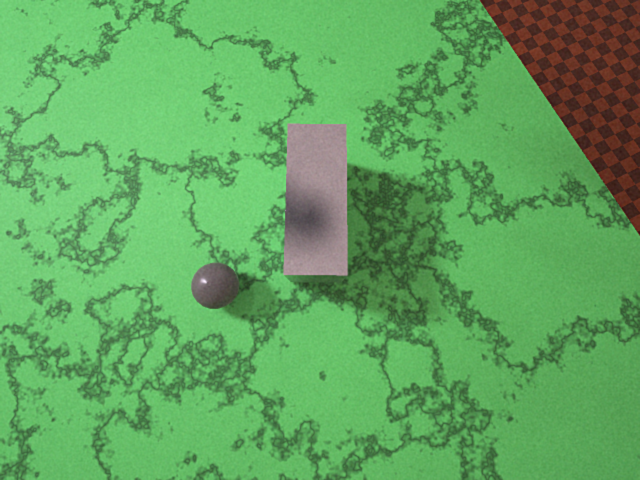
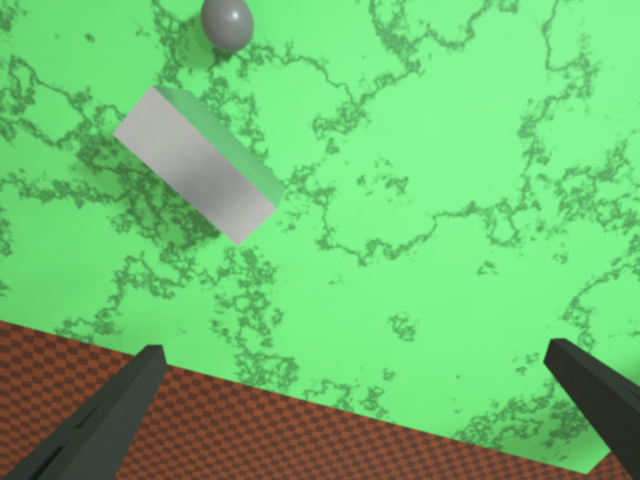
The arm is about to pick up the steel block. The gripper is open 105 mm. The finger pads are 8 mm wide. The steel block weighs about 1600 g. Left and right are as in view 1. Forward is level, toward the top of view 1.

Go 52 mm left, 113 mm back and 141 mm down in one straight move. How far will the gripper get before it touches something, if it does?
All the way
